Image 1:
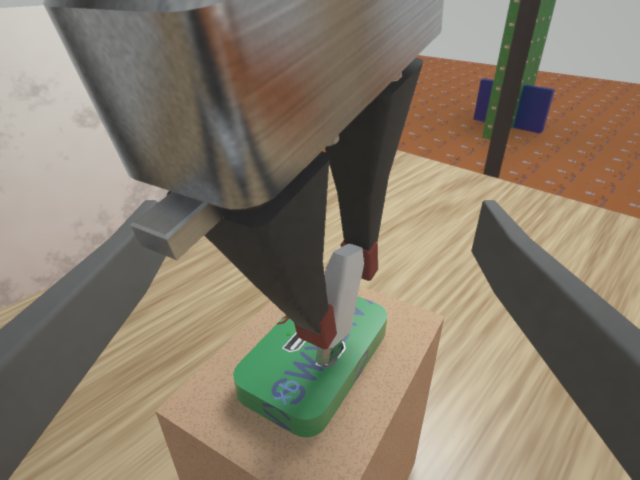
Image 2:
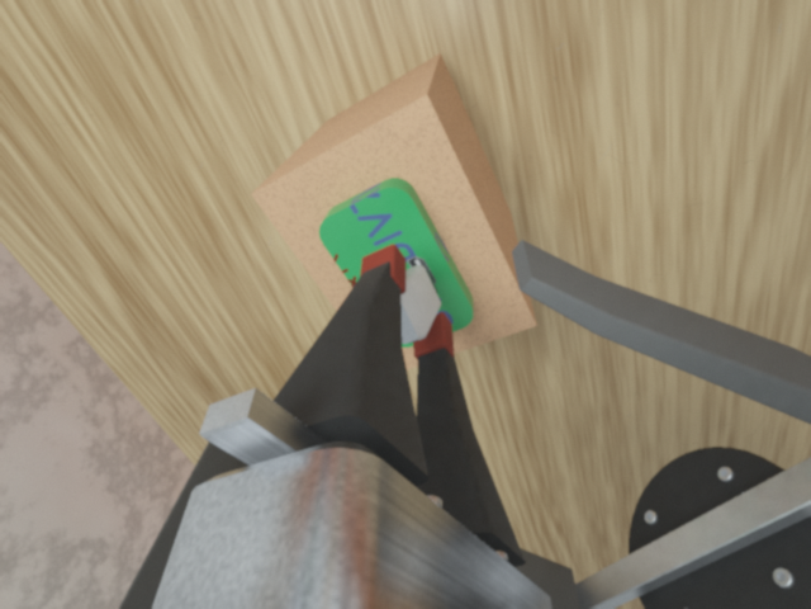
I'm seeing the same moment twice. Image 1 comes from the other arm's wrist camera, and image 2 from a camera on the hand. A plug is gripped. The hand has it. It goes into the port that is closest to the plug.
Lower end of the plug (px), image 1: (329, 356)
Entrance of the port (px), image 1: (332, 354)
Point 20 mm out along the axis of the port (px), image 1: (332, 316)
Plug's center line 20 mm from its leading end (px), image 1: (337, 310)
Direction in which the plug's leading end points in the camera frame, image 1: [-0.15, 0.94, 0.32]
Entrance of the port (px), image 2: (423, 273)
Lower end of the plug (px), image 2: (427, 282)
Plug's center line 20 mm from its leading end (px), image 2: (417, 297)
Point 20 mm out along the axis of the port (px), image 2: (419, 301)
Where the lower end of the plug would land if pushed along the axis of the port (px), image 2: (427, 279)
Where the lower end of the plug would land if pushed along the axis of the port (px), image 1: (329, 359)
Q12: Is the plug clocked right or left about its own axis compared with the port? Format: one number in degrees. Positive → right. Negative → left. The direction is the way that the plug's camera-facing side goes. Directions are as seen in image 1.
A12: 0
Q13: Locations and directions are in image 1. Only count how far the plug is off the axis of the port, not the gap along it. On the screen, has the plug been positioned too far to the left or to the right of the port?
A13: It has been positioned too far to the left.
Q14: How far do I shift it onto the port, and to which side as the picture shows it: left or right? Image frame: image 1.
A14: 1.3 mm to the right
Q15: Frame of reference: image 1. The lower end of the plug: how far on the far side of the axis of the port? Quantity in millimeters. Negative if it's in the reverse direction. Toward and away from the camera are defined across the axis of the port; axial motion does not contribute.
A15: -3.0
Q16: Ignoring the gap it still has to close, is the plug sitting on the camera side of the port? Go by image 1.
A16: Yes
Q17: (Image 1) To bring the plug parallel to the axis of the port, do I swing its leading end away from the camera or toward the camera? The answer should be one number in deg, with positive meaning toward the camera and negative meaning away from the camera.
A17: -14
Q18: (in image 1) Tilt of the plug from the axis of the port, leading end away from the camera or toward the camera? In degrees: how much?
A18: 14 deg toward
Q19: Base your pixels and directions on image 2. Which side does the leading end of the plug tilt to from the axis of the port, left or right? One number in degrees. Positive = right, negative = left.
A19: 9
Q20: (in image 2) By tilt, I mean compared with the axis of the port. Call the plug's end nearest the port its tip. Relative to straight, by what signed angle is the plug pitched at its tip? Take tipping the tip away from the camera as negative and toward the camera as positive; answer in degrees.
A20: -14°
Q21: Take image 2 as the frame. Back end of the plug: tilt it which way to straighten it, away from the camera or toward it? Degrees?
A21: Away from the camera, 14°
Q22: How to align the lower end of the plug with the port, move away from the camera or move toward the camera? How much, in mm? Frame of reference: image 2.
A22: 2.6 mm toward
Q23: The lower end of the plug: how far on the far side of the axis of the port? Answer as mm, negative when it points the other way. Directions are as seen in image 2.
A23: 2.6
